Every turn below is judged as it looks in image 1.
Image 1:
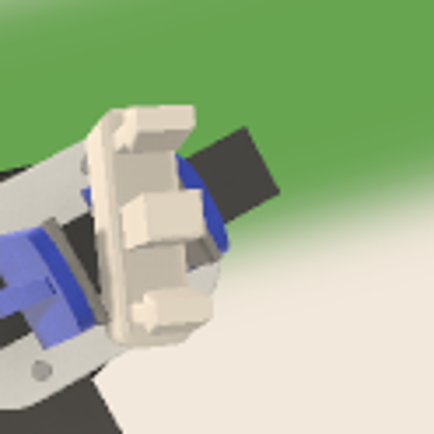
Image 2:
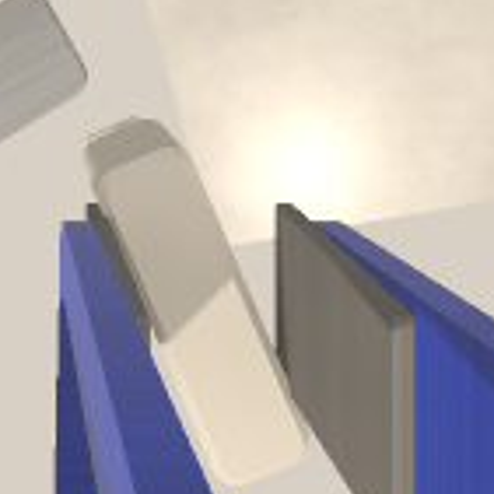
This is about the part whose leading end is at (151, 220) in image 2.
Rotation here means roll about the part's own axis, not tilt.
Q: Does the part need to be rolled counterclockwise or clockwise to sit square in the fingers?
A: counterclockwise
